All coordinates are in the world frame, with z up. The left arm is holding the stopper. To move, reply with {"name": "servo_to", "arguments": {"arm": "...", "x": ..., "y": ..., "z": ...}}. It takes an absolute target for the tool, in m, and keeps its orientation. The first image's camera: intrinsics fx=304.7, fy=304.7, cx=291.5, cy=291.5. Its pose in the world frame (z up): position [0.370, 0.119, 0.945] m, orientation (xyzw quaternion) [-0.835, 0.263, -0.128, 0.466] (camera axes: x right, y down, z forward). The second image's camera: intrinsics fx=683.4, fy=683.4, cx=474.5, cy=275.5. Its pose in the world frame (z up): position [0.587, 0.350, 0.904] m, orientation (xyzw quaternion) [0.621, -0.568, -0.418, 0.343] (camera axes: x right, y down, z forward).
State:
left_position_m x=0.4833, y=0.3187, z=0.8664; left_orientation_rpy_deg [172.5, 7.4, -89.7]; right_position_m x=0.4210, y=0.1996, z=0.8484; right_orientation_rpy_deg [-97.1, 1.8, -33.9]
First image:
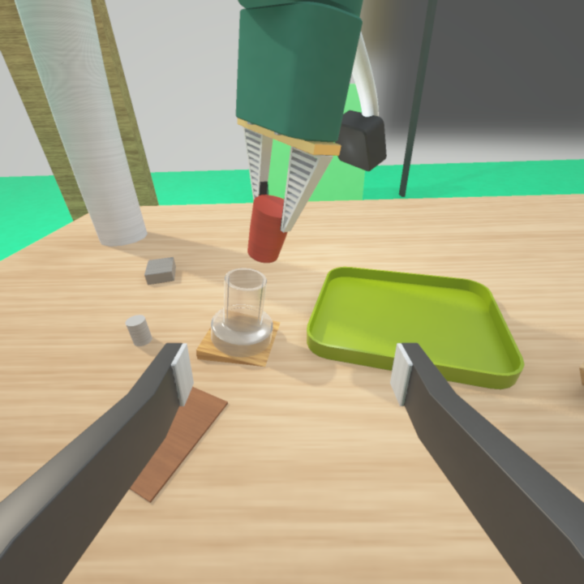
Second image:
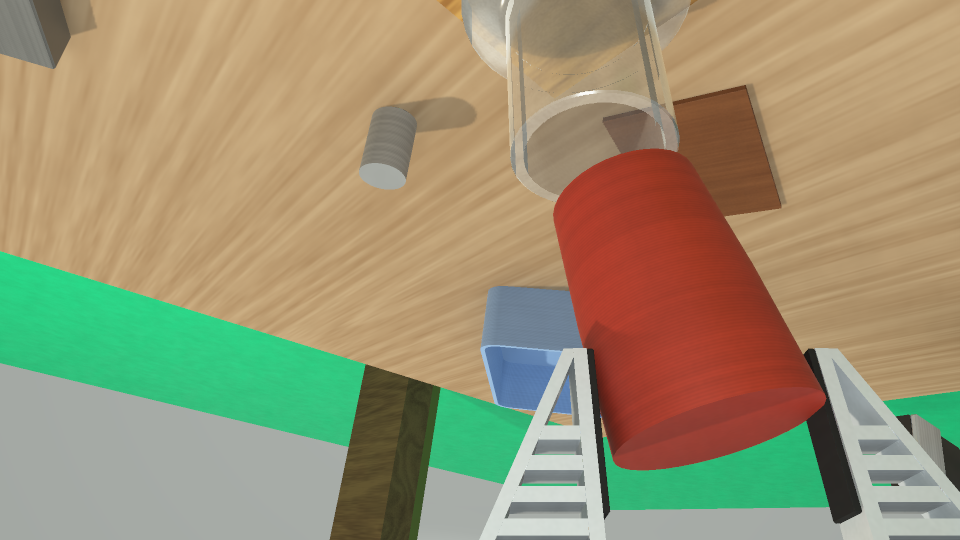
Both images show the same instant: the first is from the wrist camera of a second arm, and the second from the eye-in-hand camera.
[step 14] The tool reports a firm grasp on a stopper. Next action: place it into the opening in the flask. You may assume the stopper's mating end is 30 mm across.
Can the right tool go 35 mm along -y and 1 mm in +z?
{"name": "servo_to", "arguments": {"arm": "right", "x": 0.4210, "y": 0.1646, "z": 0.8494}}
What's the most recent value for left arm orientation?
[172.5, 7.4, -89.7]
